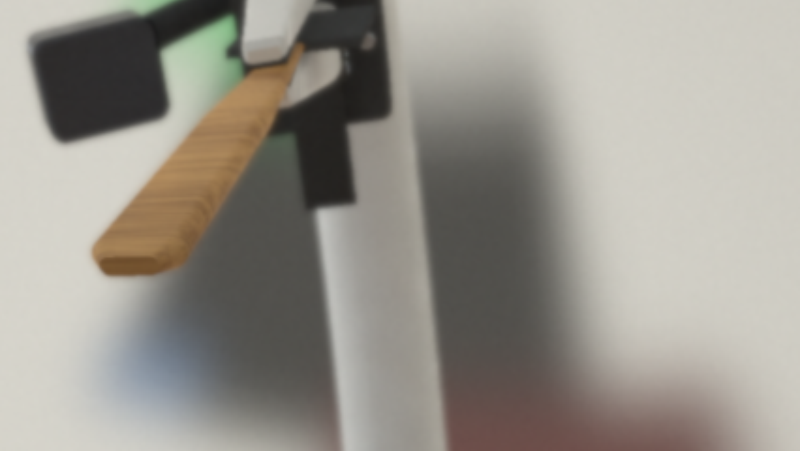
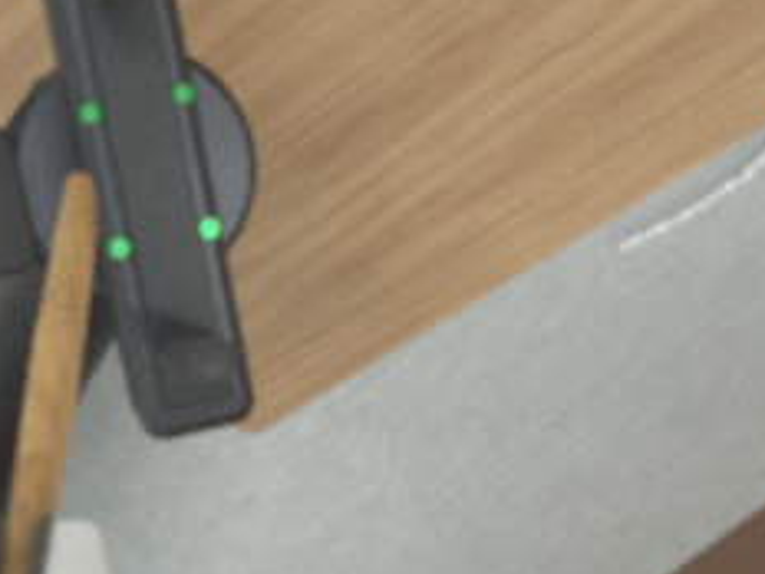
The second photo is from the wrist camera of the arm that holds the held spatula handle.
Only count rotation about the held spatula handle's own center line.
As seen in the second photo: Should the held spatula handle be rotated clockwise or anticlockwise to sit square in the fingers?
Clockwise

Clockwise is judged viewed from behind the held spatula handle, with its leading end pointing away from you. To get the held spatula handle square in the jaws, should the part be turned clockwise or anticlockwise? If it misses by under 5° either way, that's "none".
none

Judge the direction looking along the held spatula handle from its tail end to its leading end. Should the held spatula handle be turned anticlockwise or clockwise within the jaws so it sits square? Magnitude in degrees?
4° clockwise

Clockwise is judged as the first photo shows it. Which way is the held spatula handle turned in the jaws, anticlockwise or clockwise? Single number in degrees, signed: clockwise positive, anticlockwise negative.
+4
